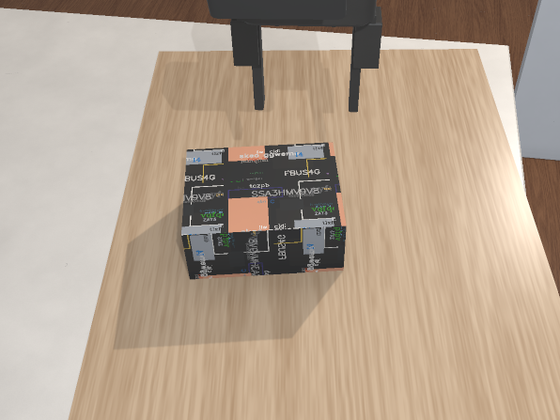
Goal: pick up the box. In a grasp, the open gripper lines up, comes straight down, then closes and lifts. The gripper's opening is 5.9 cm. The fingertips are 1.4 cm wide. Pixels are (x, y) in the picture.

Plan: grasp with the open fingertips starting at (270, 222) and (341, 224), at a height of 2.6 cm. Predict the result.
A finger hits the box on the way in.
